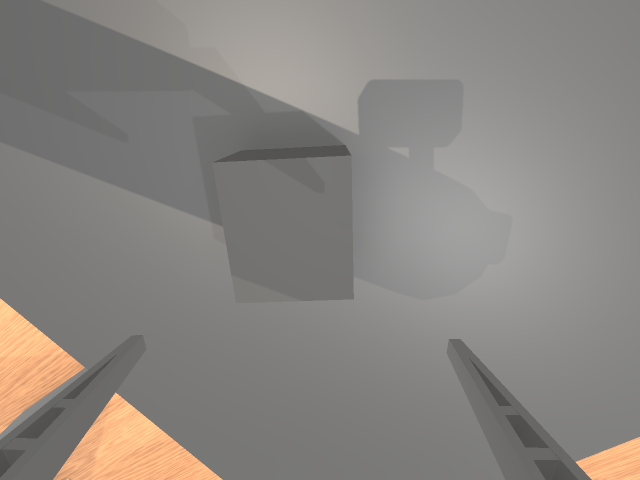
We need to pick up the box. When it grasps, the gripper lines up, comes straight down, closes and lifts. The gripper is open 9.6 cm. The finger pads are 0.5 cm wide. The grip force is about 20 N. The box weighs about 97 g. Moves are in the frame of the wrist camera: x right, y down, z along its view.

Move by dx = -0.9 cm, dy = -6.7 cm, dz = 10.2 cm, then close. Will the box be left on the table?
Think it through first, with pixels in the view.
Open fingertips: (218, 186) and (369, 187)
Their height above the table: 3.1 cm
Way in: clear.
The fingers overlap it by 3.1 cm from their tips.
Width at the pads: 7.2 cm
Once gripped, the pads press on it head-on.
Weight: about 97 g
Center of mass: (293, 219), 2.1 cm horizontally from the middle of where it's gripped
The pads can hold that.
Answer: No.
